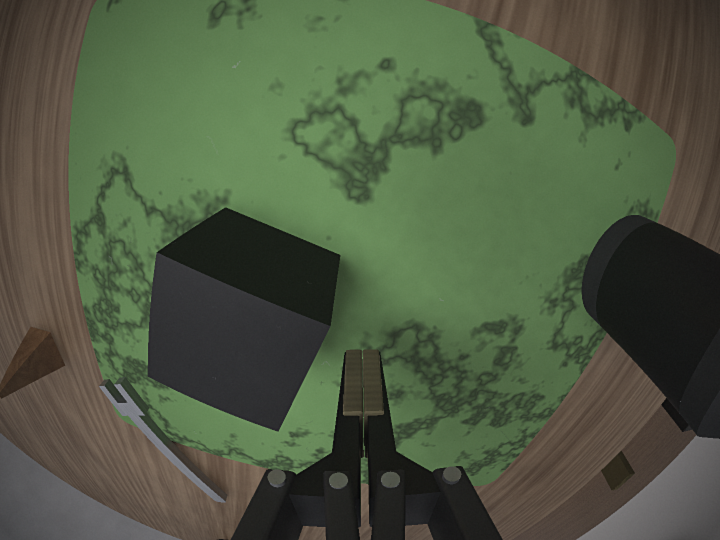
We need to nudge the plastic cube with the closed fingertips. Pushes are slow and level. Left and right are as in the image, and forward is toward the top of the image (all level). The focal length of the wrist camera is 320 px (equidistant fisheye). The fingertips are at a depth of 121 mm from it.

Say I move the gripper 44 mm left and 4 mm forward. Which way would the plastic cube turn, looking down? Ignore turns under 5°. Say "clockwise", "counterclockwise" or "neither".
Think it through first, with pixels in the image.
The push goes from [362, 374] to [252, 364].
In the image, it goes mostly left.
The center of mass is at [245, 313]. Projected to the push's height, it's at [237, 328].
The push's line passes below the center of mass.
Pushing left, below the center of mass, turns it clockwise.
Answer: clockwise
